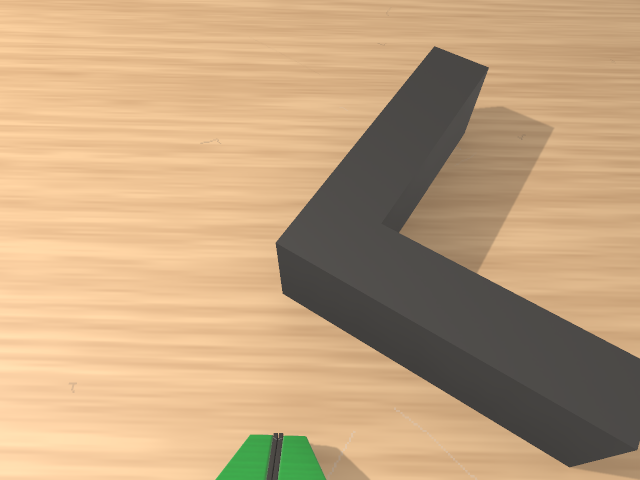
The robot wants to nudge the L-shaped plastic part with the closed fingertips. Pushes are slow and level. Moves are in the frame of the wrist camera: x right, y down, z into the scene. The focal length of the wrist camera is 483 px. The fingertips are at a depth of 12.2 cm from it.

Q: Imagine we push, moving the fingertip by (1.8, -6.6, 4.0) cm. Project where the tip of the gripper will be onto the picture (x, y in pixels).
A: (342, 198)

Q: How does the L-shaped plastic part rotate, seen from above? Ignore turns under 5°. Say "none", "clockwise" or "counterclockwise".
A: clockwise
